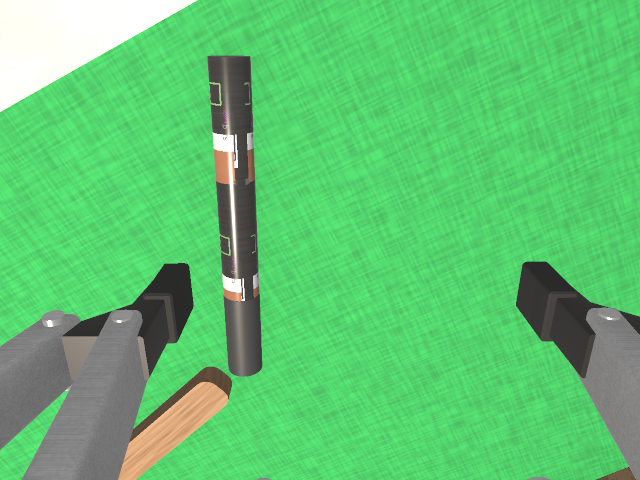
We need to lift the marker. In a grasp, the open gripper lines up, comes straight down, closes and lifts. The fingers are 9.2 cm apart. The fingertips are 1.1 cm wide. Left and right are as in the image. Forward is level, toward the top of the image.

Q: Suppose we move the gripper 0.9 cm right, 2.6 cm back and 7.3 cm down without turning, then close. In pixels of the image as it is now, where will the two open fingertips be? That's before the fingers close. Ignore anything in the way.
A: (256, 260) and (467, 259)

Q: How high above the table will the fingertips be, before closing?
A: 0.9 cm

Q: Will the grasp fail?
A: Yes.
